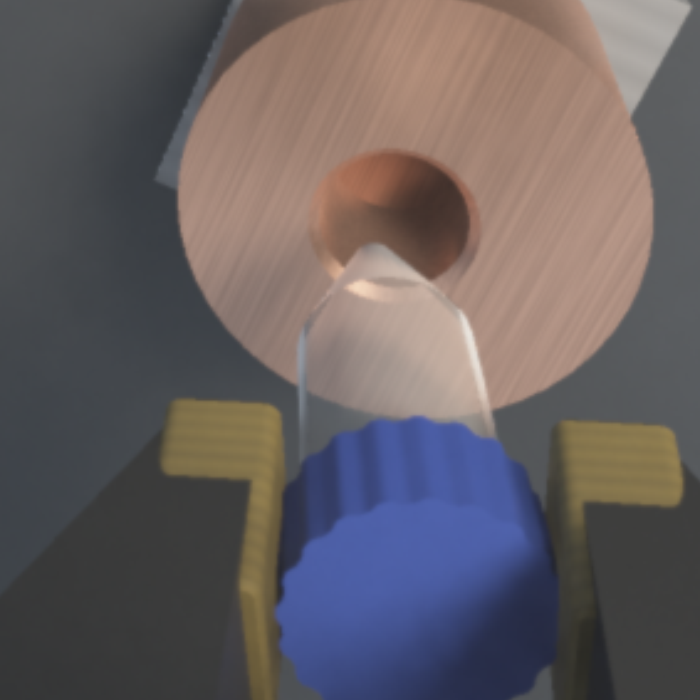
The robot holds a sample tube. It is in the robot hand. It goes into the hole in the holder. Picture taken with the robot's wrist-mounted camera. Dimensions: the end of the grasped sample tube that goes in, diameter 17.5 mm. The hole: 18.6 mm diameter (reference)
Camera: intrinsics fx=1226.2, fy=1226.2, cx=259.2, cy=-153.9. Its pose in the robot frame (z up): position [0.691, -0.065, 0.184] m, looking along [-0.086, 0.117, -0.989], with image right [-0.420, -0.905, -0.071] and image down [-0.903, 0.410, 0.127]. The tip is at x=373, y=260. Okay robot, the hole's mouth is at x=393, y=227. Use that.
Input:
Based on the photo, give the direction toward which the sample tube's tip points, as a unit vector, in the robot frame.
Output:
[0.15, -0.01, -0.99]
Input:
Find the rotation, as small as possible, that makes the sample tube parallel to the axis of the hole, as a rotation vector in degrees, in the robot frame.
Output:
[-5, 4, -1]
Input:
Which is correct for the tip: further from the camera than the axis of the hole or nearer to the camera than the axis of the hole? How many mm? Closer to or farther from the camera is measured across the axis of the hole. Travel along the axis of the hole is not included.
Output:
nearer, 4.0 mm
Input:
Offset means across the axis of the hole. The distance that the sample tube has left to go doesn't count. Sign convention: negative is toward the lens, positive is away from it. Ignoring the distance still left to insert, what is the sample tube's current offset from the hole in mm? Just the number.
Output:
-4.0
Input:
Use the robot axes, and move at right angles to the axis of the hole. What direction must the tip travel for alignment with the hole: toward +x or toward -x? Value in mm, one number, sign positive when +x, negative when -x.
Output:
-4.5
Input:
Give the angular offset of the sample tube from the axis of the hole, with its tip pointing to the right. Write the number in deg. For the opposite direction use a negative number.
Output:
-6
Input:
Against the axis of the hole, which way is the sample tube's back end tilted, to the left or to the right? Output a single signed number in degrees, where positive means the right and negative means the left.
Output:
6
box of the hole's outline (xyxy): [318, 158, 470, 293]
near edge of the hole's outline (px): x=396, y=158
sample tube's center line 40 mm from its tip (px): x=412, y=555
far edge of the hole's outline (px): x=391, y=293
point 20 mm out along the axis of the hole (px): x=391, y=328
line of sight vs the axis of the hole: 31°
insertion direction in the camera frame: [0.12, -0.24, 0.96]
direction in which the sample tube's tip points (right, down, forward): [0.01, -0.26, 0.96]
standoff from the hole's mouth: 13.8 mm
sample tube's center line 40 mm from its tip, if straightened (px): x=358, y=544
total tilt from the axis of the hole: 6°
